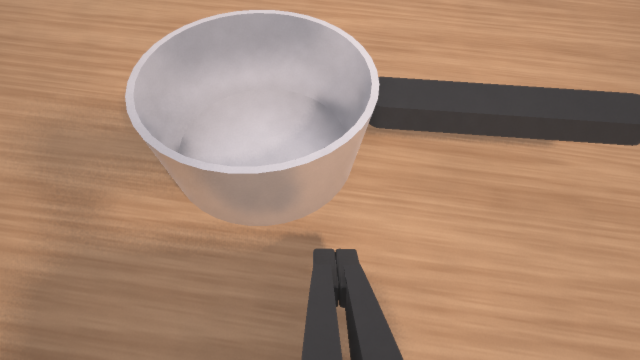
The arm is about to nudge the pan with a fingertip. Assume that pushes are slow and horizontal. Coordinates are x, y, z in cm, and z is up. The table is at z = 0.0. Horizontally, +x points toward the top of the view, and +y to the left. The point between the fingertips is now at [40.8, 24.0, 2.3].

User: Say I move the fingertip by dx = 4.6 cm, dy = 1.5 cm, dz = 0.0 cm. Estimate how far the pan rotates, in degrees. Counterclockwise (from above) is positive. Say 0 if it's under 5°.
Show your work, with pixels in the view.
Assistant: The push goes from [334, 257] to [301, 170].
In the view, it goes mostly up.
The center of mass is at [282, 124].
The push's line passes through the center of mass.
Pushing up, through the center of mass, slides it with almost no turn.
Answer: 0

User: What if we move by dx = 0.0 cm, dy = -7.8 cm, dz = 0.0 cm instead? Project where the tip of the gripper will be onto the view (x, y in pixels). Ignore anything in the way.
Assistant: [520, 259]

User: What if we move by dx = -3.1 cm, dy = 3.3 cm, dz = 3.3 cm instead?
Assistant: [232, 305]

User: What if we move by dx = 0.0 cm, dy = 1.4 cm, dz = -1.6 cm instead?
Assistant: [302, 273]
